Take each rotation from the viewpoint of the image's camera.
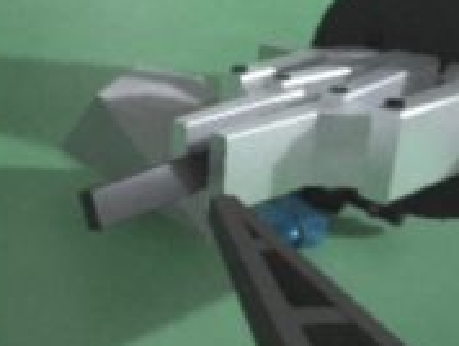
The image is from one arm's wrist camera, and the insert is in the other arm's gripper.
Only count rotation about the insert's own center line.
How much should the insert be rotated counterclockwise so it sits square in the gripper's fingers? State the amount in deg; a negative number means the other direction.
-21.9

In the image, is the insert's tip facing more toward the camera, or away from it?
Toward
